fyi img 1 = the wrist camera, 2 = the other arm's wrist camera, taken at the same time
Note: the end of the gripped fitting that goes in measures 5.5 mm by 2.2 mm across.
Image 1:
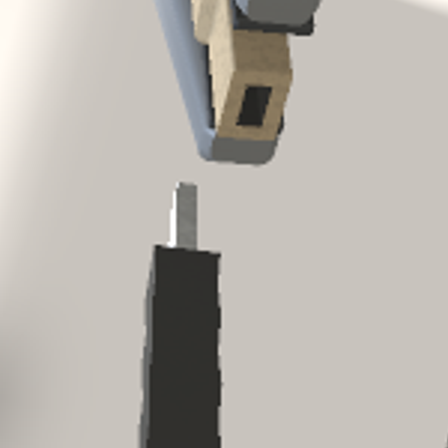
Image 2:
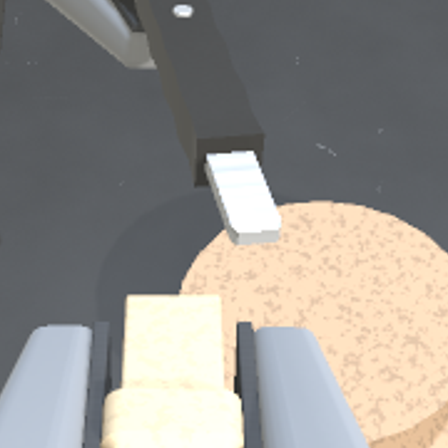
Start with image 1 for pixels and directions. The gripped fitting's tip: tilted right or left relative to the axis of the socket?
Right

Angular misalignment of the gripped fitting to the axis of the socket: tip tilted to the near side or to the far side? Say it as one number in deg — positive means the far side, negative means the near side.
+12

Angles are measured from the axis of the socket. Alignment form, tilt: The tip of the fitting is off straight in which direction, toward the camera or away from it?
The tip is off straight by 12° away from the camera.

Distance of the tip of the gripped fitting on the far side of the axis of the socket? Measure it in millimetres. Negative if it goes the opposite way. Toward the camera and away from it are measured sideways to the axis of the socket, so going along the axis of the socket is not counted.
+7.1

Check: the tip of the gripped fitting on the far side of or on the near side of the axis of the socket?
Far side
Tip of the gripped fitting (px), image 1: [183, 199]
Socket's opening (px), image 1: [254, 106]
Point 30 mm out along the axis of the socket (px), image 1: [278, 322]
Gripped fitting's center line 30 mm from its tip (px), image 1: [179, 380]
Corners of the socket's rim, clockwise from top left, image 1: [246, 84], [273, 86], [261, 127], [235, 125]
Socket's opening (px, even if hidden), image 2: [173, 320]
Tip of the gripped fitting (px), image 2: [258, 237]
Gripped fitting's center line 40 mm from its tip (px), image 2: [185, 45]
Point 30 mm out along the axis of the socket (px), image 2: [174, 174]
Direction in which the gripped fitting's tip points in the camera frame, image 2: [0.19, 0.64, -0.74]
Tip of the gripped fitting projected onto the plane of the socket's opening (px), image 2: [261, 270]
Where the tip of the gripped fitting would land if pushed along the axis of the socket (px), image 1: [180, 160]

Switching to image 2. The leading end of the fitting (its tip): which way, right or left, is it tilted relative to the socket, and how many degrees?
Right, 11°

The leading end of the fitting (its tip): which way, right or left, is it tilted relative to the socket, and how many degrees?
Right, 11°
